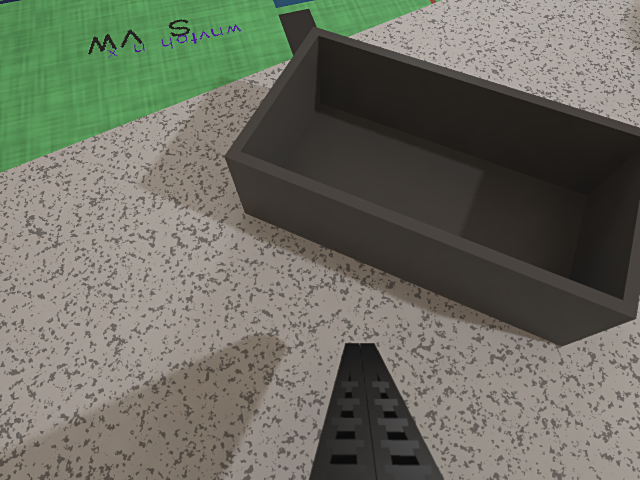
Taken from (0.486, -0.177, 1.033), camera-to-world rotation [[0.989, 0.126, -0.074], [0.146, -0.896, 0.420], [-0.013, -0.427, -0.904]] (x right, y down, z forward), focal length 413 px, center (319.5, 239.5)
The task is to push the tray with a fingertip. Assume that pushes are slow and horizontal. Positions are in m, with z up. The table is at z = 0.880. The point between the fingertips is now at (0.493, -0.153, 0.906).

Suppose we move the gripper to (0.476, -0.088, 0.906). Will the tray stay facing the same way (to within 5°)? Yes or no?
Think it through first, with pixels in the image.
The push goes from (359, 349) to (332, 167).
In the image, it goes mostly up.
The center of mass is at (428, 185). Projected to the push's height, it's at (435, 169).
The push's line passes left of the center of mass.
Pushing up, left of the center of mass, turns it clockwise.
Answer: No
